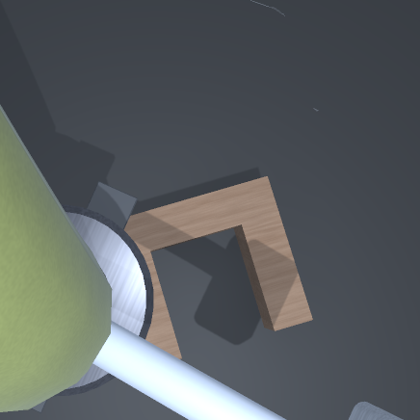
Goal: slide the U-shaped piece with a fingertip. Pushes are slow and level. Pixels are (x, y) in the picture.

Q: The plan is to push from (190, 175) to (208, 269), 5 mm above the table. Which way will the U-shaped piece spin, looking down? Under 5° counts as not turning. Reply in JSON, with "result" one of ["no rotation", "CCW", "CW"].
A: {"result": "CW"}
